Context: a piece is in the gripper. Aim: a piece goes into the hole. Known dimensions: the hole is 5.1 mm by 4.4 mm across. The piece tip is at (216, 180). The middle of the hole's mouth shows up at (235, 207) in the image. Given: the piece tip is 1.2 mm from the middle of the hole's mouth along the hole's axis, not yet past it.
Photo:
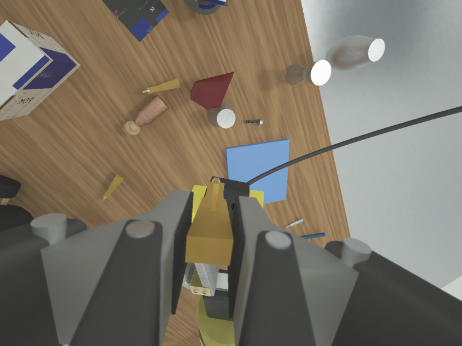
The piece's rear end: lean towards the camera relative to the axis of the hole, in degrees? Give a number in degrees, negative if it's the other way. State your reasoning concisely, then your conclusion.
If it were straight, the piece would be seen about 24° from end-on
It's seen about 21° from end-on
Its rear end leans 24 - 21 = 3° towards the camera, so its tip points away from the camera
Final answer: +3
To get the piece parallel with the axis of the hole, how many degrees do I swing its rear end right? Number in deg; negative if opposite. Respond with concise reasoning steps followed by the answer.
Tip at (216, 180)
50 mm back along its center line: (209, 241)
If it were straight, that would be at (191, 244)
The difference has a component of 17.7 px right
At about 3.44 px/mm, that's 17.7 / 3.44 = 5.1 mm
Its rear end leans asin(5.1 / 50) = 6° that way, so its tip points left
Final answer: -6
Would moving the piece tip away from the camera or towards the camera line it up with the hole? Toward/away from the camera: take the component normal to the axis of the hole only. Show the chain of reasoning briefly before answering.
Tip at (216, 180), hole at (235, 207)
Gap along the axis ≈ 1.2 mm
Pushed straight in, it lands at (216, 180)
Its miss has a component of 22.1 px towards the camera
Scale that way ≈ 1.67 px/mm
Offset = 22.1 / 1.67 = 13.2 mm
Final answer: Away
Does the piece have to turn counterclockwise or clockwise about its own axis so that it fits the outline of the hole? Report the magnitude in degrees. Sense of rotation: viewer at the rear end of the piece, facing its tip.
Can't tell exactly from this view: probably between 25° clockwise and 8° counterclockwise. A closer look or another angle would help.
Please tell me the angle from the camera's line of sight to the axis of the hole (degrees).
30
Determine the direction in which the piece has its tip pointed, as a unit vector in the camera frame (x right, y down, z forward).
[-0.03, -0.30, 0.95]
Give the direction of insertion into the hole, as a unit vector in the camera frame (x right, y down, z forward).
[0.08, -0.33, 0.94]
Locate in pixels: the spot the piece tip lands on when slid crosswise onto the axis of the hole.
(234, 208)
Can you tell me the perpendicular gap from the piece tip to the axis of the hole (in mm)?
18.6
